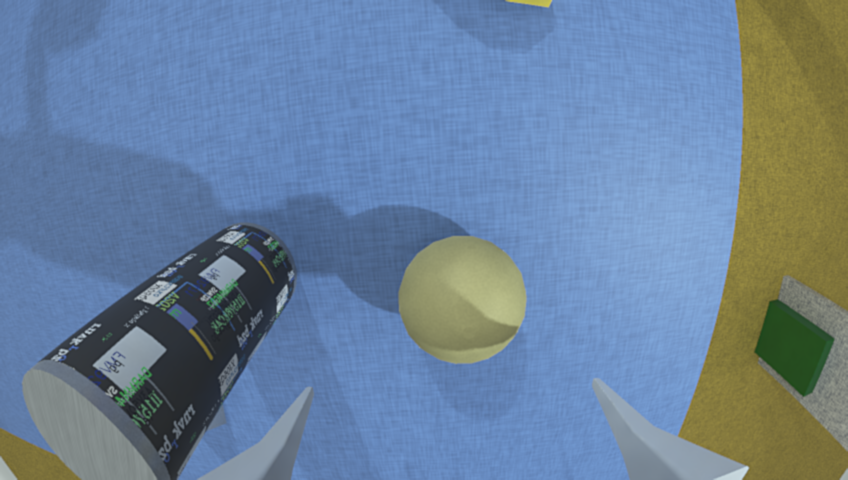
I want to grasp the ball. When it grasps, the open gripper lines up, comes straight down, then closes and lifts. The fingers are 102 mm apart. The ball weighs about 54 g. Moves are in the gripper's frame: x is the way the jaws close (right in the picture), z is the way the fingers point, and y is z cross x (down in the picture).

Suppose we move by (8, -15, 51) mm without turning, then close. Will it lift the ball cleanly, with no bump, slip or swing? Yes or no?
Yes
